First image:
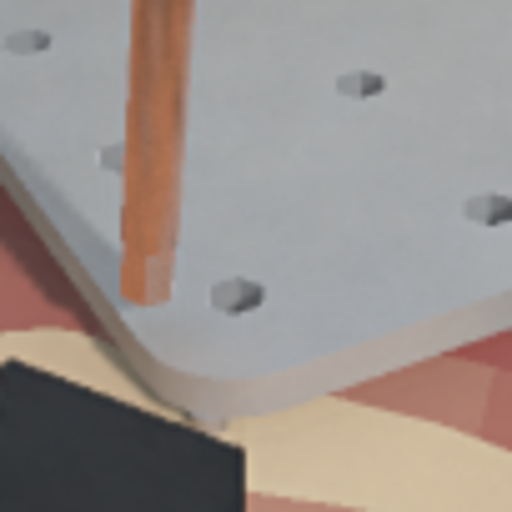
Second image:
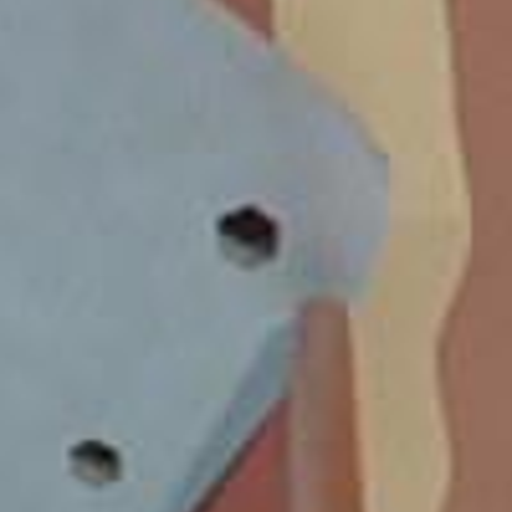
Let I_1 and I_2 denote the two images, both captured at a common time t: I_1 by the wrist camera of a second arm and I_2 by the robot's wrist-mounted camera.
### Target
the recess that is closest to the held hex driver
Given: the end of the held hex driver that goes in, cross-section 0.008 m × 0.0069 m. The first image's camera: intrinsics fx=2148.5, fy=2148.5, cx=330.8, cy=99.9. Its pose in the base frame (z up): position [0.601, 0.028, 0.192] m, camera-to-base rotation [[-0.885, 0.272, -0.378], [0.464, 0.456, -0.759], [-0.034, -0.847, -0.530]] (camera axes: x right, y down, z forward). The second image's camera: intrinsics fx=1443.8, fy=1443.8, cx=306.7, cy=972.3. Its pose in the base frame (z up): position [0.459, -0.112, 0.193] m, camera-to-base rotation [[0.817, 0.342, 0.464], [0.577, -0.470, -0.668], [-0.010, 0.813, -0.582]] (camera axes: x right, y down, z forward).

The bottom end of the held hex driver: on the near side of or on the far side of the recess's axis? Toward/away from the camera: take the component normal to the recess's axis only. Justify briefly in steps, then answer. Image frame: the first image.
The first image: leading end at (146, 291), recess at (235, 295)
The second image: leading end at (320, 321), recess at (248, 238)
Let g be the gap along the axis, d the offset away from the first image's camera, and s the offset to the right in the first image
s ≈ -12.2 mm
In the first image it looks 1.5 mm out along the axis: 0.8 g + 0.6 d + 0.02 s = 1.5
In the second image it looks 10.2 mm across the axis (right is positive): -0.78 d - 0.63 s = 10.2
Solving: g = 4.6 mm, d = -3.2 mm
=> near side
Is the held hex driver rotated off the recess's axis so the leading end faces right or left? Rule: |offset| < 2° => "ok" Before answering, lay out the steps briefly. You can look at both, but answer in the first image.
Leading end at (146, 291)
30 mm back along its center line: (156, 119)
If it were straight, that would be at (128, 107)
The difference has a component of 27.6 px right
At about 7.73 px/mm, that's 27.6 / 7.73 = 3.6 mm
Its tail end leans asin(3.6 / 30) = 7° that way, so its leading end points left
=> left
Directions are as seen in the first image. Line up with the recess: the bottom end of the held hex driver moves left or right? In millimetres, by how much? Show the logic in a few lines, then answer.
Leading end at (146, 291), recess at (235, 295)
Gap along the axis ≈ 4.6 mm
Pushed straight in, it lands at (149, 317)
Its miss has a component of 87.8 px left
Scale that way ≈ 7.18 px/mm
Offset = 87.8 / 7.18 = 12.2 mm
=> 12.2 mm right
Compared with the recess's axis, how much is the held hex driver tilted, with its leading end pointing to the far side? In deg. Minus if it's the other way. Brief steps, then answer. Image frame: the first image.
If it were straight, the held hex driver would be seen about 53° from end-on
It's seen about 48° from end-on
Its tail end leans 53 - 48 = 5° to the near side, so its leading end points to the far side
=> 5
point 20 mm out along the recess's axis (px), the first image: (227, 177)
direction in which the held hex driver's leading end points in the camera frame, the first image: [-0.10, 0.80, 0.60]
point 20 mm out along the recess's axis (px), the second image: (242, 324)
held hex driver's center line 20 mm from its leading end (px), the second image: (323, 387)
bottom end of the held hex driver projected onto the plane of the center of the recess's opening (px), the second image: (320, 302)
